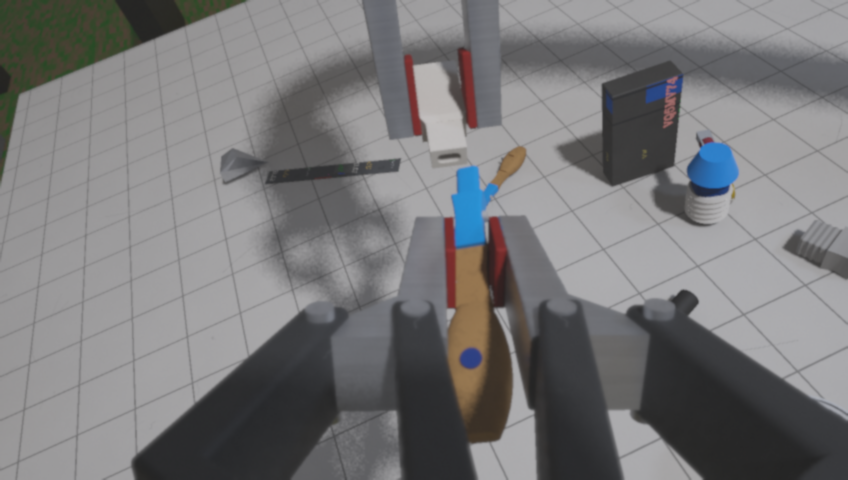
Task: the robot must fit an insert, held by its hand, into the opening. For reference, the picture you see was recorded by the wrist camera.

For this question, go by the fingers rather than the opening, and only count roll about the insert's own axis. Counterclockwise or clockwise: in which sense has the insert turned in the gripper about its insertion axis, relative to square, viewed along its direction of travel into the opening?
Counterclockwise
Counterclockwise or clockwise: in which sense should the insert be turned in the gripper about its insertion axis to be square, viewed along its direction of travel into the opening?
Clockwise
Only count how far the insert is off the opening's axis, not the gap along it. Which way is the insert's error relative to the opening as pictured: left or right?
Right
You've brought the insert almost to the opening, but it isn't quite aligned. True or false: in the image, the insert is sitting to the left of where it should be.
False
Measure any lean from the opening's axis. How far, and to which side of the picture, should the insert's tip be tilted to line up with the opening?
6° to the left
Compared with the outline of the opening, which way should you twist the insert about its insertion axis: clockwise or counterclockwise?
Twist it clockwise.
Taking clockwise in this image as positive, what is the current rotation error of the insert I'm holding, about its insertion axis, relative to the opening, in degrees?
-12°
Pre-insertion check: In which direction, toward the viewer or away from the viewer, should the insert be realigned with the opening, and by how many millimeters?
Away from the viewer, 2 mm
